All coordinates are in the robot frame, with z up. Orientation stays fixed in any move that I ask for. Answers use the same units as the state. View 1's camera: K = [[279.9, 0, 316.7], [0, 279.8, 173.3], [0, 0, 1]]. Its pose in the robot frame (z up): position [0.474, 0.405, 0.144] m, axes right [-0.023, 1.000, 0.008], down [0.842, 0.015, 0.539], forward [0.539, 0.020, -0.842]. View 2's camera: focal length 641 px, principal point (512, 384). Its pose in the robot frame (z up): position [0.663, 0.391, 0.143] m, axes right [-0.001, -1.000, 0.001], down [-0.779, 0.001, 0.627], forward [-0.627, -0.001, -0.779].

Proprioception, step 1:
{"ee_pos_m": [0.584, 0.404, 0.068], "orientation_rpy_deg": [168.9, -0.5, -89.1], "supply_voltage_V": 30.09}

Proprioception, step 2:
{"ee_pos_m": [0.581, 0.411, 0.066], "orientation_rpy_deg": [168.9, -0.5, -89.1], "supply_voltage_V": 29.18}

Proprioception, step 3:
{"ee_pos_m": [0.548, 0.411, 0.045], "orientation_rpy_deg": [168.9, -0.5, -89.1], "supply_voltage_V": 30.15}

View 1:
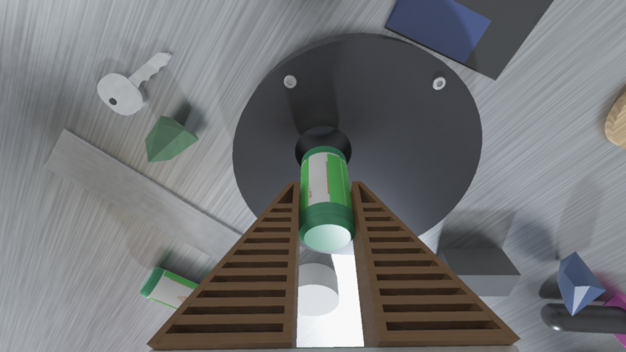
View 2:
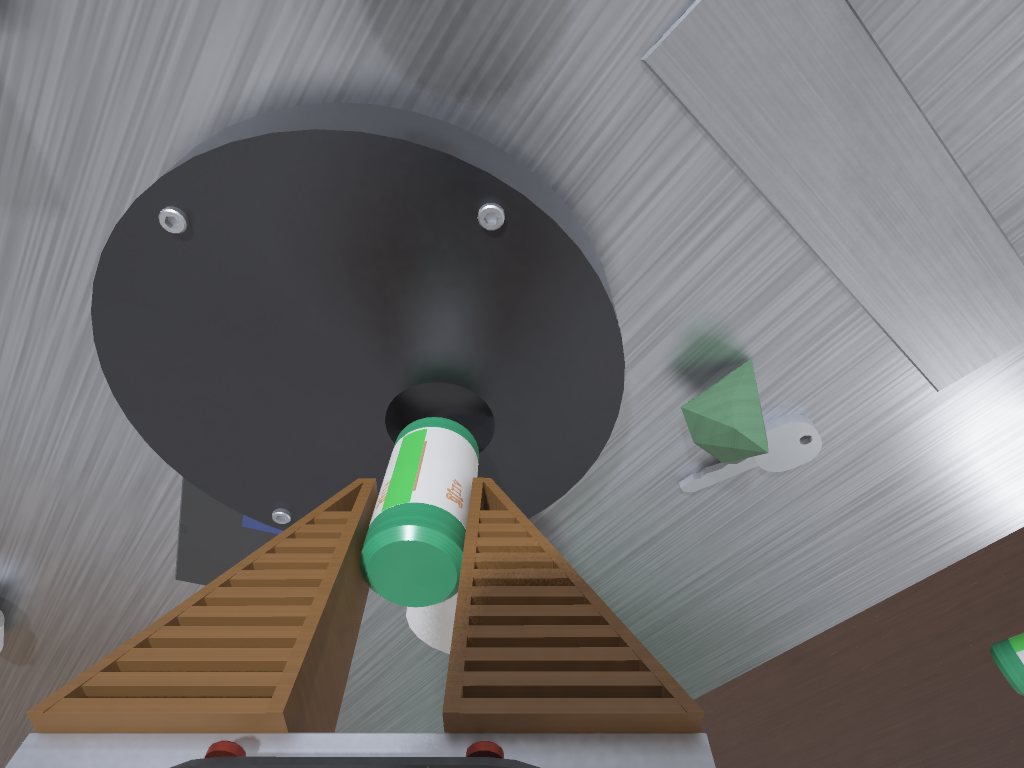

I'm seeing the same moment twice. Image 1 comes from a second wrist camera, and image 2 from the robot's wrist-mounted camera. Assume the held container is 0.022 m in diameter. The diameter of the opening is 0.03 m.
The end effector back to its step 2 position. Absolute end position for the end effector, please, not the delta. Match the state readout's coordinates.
[0.581, 0.411, 0.066]
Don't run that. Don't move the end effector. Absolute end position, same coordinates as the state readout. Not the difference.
[0.548, 0.411, 0.045]
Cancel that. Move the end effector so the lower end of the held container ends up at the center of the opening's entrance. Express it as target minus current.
[0.000, 0.000, -0.009]
